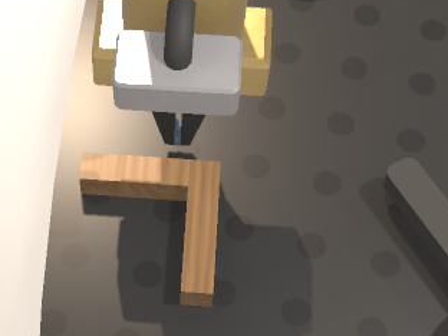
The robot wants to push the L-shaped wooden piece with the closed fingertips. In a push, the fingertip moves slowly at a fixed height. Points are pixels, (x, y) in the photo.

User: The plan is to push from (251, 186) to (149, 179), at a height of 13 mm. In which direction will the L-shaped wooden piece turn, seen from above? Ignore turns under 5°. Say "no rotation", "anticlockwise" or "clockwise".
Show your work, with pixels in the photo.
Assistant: In the photo, it goes mostly left.
The center of mass is at (172, 208).
The push's line passes above the center of mass.
Pushing left, above the center of mass, turns it counterclockwise.
Answer: anticlockwise
